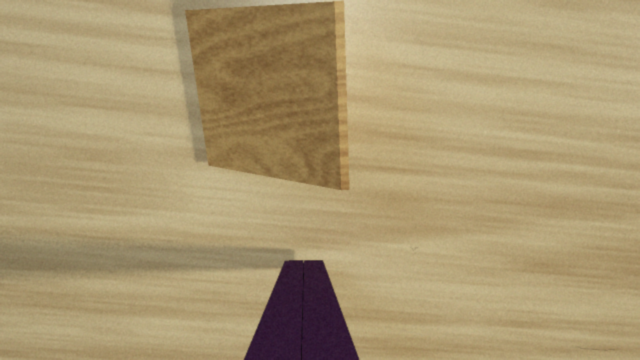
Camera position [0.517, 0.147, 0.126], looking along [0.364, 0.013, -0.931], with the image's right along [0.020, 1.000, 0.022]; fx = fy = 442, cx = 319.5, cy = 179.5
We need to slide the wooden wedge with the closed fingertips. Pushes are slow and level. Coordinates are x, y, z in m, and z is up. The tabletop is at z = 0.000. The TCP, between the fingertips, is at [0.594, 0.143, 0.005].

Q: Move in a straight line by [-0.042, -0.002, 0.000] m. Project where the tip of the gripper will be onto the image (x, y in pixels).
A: [291, 140]

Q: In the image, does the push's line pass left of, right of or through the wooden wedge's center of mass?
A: Through it

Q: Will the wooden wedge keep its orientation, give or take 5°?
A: Yes
